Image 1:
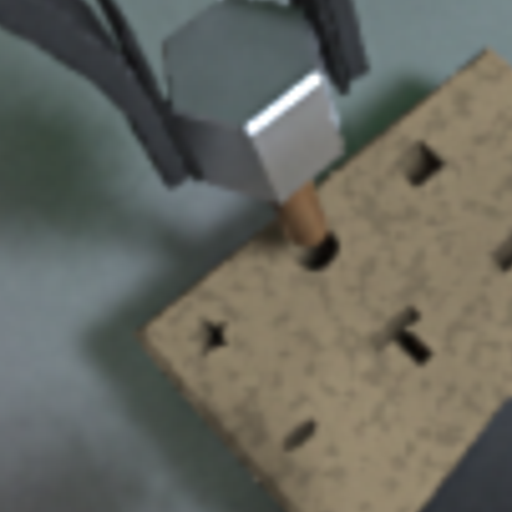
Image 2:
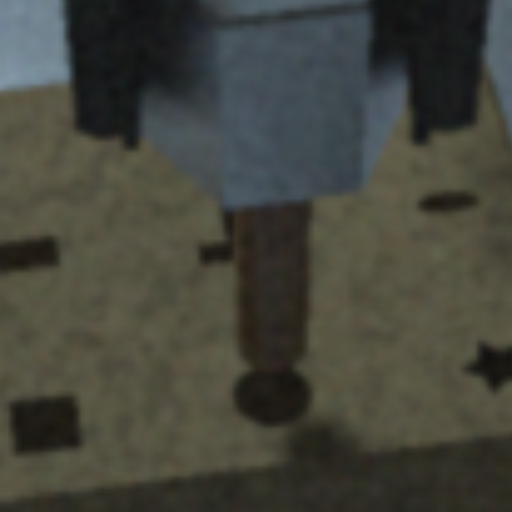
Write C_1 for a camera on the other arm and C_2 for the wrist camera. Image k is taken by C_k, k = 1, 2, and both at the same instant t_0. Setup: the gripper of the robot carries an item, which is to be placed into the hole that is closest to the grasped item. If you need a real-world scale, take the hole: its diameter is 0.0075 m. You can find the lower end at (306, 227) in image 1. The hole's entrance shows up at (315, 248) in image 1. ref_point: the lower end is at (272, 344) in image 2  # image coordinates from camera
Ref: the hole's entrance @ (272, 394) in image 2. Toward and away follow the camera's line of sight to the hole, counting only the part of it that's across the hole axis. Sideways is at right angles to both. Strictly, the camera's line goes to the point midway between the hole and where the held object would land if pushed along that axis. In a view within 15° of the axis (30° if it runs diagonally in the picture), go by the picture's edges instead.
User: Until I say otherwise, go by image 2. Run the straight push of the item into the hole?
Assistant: Yes. It's lined up and straight, so guide it straight in.
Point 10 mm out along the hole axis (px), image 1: (303, 219)
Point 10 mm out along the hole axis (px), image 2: (272, 323)
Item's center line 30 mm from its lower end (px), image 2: (273, 90)
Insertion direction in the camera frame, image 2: [0.03, 0.58, 0.82]
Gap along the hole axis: 7.2 mm
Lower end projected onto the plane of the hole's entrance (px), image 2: (272, 394)
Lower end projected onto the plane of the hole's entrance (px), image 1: (315, 248)
